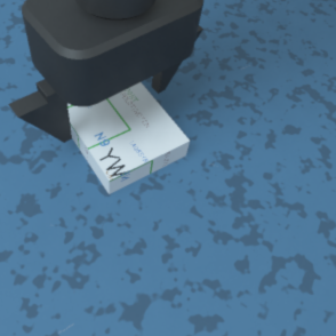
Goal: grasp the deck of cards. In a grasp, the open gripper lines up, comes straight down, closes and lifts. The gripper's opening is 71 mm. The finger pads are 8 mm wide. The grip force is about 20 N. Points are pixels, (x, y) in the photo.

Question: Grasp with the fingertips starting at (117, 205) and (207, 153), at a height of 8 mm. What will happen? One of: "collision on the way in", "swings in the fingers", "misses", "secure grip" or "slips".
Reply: misses
